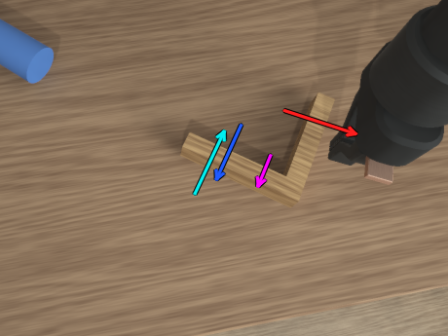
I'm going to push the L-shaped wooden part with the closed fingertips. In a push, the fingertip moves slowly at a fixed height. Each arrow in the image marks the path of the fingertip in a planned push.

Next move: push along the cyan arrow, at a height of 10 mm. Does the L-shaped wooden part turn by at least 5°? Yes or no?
Yes
